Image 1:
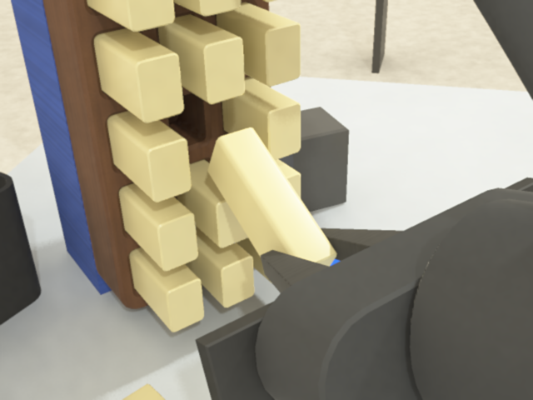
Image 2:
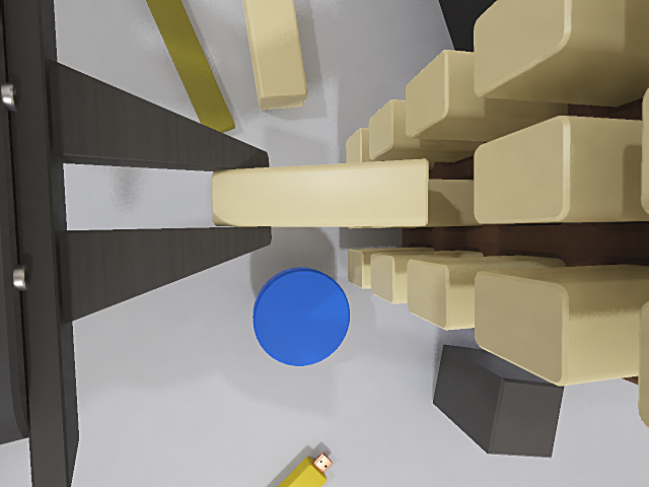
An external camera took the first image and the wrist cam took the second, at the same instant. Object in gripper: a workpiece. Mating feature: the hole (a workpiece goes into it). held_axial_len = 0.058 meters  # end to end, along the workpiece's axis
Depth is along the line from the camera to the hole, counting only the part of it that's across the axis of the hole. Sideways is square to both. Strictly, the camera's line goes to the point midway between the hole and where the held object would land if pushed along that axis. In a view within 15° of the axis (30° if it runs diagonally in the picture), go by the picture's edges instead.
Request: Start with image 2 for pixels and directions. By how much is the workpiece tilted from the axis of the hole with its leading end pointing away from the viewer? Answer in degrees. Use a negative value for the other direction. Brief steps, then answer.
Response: If it were straight, the workpiece would be seen about 61° from end-on
It's seen about 90° from end-on
Its back end leans 90 - 61 = 29° away from the viewer, so its leading end points toward the viewer
=> -29
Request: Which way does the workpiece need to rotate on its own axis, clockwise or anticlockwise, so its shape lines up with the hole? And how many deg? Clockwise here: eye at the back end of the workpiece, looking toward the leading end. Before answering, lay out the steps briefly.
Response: Across its leading end, its midline runs from (427, 223) to (428, 167)
Matched to the hole, that would run from (427, 223) to (428, 167)
So it's rolled about 0°
=> 0°
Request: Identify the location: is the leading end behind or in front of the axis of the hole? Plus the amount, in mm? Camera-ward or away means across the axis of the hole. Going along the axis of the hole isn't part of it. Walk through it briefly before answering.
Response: Image 2: leading end at (427, 195), hole at (526, 196)
Image 1: leading end at (229, 149), hole at (189, 122)
Let g be the gap along the axis, d the offset away from image 2's camera, and s the offset downward in image 2
s ≈ 0.0 mm
In image 2 it looks 22.6 mm out along the axis: 0.74 g + 0.67 d = 22.6
In image 1 it looks -0.2 mm across the axis (down is positive): 0.77 d - 0.64 s = -0.2
Solving: g = 30.8 mm, d = -0.3 mm
=> in front, 0.3 mm
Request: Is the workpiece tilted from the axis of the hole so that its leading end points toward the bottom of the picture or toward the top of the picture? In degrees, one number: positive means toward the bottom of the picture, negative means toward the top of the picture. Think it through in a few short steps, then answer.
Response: Leading end at (427, 195)
50 mm back along its center line: (255, 200)
If it were straight, that would be at (231, 194)
The difference has a component of 6.0 px toward the bottom of the picture
At about 3.77 px/mm, that's 6.0 / 3.77 = 1.6 mm
Its back end leans asin(1.6 / 50) = 2° that way, so its leading end points toward the top of the picture
=> -2
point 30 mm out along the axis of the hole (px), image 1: (228, 149)
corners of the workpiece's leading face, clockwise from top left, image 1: (217, 137), (252, 126), (240, 160), (207, 171)
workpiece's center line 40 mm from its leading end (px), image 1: (283, 234)
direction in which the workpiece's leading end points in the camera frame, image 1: [-0.50, -0.78, 0.38]
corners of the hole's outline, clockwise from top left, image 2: (498, 173), (561, 158), (561, 224), (498, 226)
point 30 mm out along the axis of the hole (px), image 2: (429, 195)
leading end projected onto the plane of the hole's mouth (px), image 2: (527, 196)
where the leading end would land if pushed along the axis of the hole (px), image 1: (189, 121)
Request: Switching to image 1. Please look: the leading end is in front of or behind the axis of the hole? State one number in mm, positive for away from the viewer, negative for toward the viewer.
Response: -0.2
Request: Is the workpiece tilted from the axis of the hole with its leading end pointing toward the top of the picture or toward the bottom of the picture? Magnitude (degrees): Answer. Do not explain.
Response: up, 20°
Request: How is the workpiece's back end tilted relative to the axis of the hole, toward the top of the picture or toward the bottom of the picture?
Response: down
